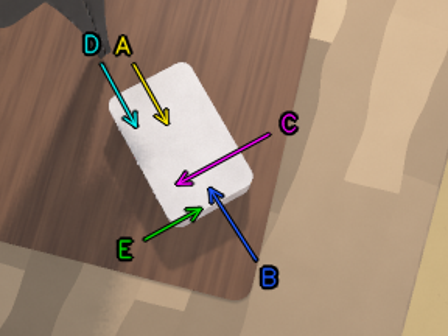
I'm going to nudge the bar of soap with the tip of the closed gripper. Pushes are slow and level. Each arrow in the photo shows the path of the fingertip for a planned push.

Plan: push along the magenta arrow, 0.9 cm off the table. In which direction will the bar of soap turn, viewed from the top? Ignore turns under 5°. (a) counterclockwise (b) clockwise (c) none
b
